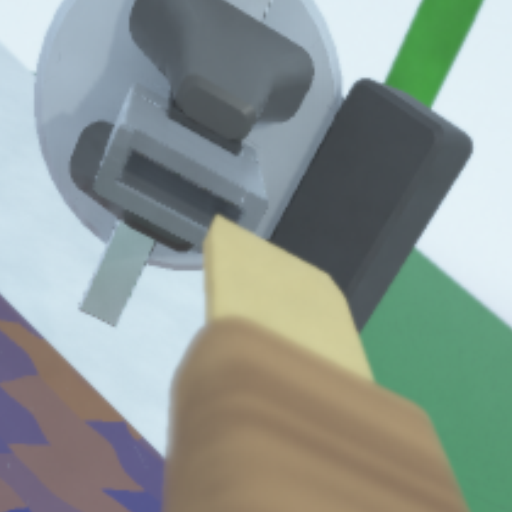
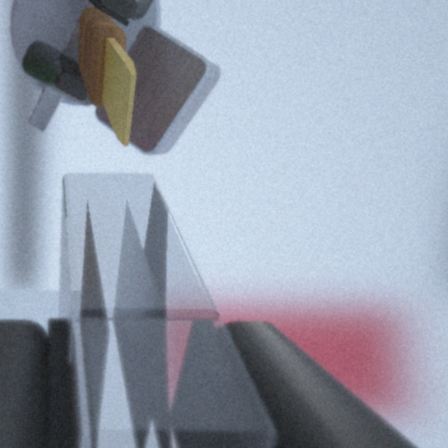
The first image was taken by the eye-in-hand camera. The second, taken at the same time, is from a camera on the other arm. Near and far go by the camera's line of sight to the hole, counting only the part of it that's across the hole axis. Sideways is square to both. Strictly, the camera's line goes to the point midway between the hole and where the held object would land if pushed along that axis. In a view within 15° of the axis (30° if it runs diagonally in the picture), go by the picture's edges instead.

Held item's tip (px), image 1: (271, 248)
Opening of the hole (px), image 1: (181, 196)
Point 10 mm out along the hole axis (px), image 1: (180, 213)
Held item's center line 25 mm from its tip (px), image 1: (285, 322)
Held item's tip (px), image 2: (130, 112)
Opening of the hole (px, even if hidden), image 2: (100, 262)
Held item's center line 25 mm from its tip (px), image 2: (115, 85)
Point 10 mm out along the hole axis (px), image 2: (94, 228)
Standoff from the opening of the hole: 49.3 mm
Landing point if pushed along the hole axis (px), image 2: (183, 216)
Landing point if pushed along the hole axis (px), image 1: (251, 157)

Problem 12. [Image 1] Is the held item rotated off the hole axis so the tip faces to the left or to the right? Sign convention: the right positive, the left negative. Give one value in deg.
0

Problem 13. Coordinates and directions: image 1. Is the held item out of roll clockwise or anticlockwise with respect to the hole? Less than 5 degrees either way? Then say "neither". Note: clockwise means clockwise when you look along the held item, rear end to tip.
neither

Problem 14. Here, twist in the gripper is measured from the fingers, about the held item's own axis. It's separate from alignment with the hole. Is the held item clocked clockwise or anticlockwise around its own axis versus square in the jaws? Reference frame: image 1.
Clockwise

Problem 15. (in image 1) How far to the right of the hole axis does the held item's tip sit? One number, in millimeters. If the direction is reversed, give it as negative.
11.3

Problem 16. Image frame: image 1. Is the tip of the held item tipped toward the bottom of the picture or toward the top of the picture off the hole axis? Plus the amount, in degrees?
0 degrees

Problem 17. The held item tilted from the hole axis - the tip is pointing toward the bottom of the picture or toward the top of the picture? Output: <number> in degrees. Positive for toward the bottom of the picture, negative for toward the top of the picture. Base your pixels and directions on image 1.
0

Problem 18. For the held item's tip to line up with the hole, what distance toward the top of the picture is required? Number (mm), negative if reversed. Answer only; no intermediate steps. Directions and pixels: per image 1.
-6.0

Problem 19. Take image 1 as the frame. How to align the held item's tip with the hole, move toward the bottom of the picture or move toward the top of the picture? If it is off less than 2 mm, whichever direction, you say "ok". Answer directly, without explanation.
Down

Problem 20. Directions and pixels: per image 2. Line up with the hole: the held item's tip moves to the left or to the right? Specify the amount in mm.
Left, 12.5 mm

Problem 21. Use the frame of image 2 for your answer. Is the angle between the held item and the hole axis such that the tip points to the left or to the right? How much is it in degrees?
0 degrees
